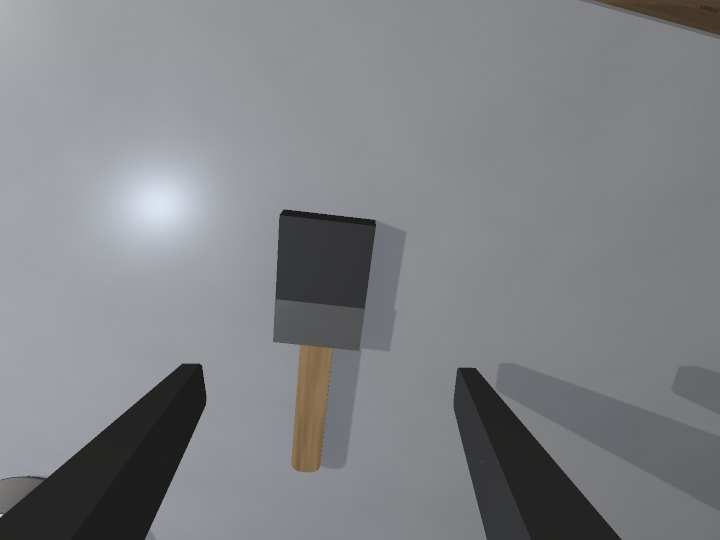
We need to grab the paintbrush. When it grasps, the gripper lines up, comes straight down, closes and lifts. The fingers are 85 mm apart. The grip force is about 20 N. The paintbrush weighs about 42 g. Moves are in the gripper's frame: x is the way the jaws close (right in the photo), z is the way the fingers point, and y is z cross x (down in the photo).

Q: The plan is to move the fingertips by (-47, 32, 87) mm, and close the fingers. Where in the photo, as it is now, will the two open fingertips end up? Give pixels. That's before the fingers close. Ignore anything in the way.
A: (181, 332) and (334, 334)

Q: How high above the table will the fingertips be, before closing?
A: 7 mm

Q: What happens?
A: A finger hits the paintbrush on the way in.
